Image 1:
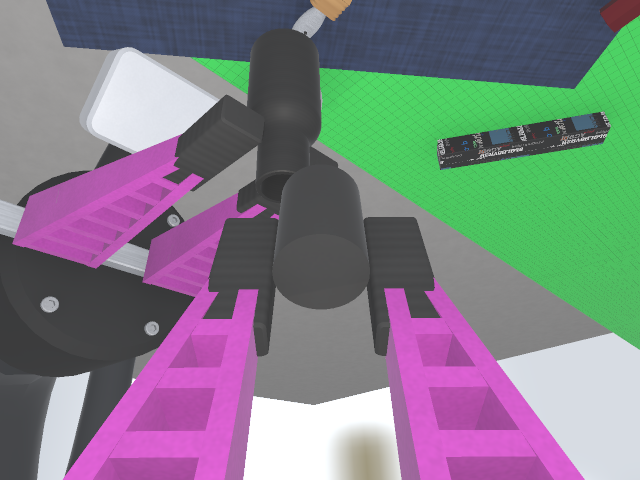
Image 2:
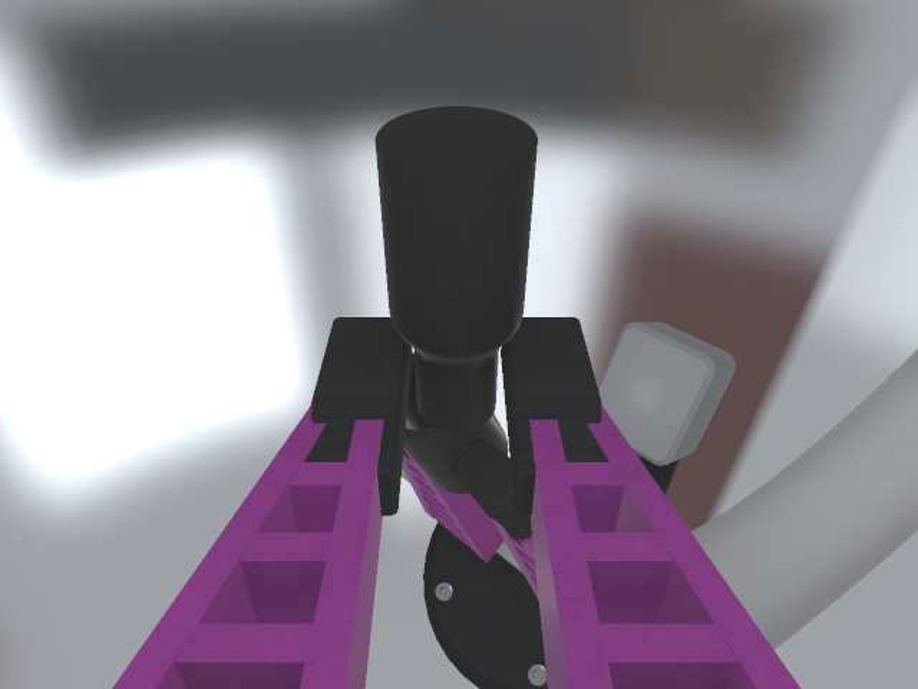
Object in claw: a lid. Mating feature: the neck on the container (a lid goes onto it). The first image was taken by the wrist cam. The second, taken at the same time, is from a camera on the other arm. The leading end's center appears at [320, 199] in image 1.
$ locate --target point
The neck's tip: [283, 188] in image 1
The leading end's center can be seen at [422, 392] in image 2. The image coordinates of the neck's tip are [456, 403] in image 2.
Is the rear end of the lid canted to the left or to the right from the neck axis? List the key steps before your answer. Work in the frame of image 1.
Leading end at [320, 199]
20 mm back along its center line: [321, 257]
If it were straight, that would be at [323, 286]
The difference has a component of 3.8 px to the left
At about 5.51 px/mm, that's 3.8 / 5.51 = 0.7 mm
Its rear end leans asin(0.7 / 20) = 2° that way, so its leading end points to the right
Final answer: left
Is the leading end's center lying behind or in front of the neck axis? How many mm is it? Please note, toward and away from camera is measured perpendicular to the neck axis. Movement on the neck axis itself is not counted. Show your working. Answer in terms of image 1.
Image 1: leading end at [320, 199], neck at [283, 188]
Image 2: leading end at [422, 392], neck at [456, 403]
Let g be the gap along the axis, d the offset away from image 1's camera, and s the offset to the right in image 1
s ≈ 7.9 mm
In image 1 it looks 2.1 mm out along the axis: 0.8 g + 0.6 d - 0.03 s = 2.1
In image 2 it looks -5.5 mm across the axis (right is positive): -0.67 d - 0.74 s = -5.5
Solving: g = 3.3 mm, d = -0.5 mm
Final answer: in front, 0.5 mm
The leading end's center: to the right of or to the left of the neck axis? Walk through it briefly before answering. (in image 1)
Leading end at [320, 199], neck at [283, 188]
Gap along the axis ≈ 3.3 mm
Pushed straight on, it lands at [320, 186]
Its miss has a component of 37.3 px to the right
Scale that way ≈ 4.7 px/mm
Offset = 37.3 / 4.7 = 7.9 mm
Final answer: right
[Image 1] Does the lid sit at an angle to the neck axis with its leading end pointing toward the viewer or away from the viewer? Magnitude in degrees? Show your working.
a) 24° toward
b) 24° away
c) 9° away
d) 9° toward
If it were straight, the lid would be seen about 55° from end-on
It's seen about 31° from end-on
Its rear end leans 55 - 31 = 24° toward the viewer, so its leading end points away from the viewer
Final answer: b
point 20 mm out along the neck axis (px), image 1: [281, 272]
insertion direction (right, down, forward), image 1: [-0.03, -0.87, 0.50]
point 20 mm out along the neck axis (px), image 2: [456, 487]
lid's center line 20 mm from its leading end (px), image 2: [458, 442]
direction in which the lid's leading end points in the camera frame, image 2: [-0.30, -0.51, -0.81]
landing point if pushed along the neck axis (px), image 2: [421, 377]
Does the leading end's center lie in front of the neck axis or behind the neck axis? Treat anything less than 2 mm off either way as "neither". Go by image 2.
behind
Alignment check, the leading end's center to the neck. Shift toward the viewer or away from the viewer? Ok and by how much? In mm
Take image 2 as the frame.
toward, 6.0 mm
